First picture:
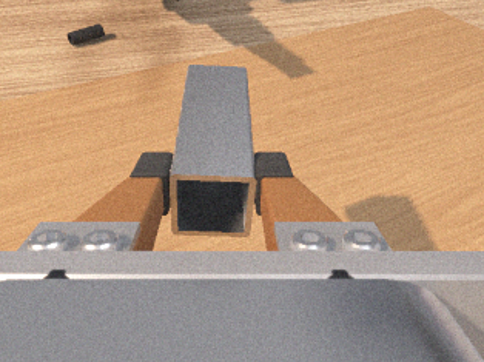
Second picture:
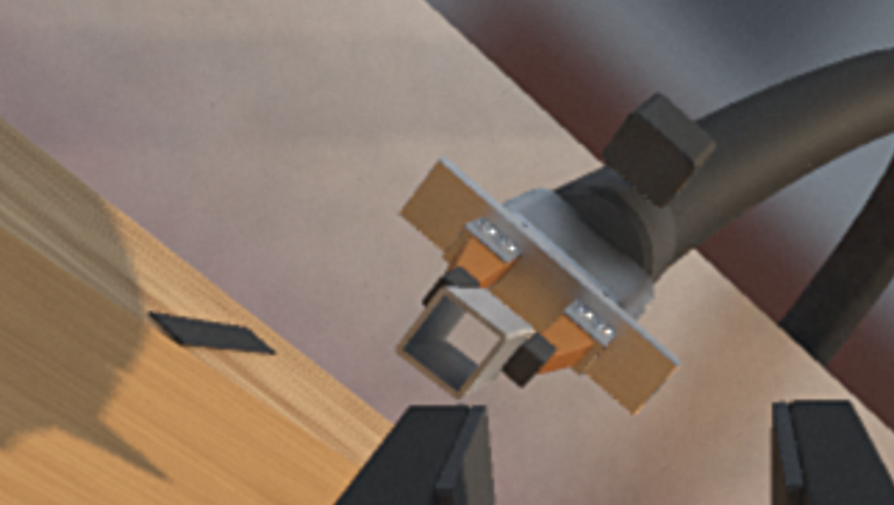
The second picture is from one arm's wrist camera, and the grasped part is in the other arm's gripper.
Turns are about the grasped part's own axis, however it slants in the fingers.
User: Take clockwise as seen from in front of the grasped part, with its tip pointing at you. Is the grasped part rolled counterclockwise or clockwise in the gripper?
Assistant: Counterclockwise
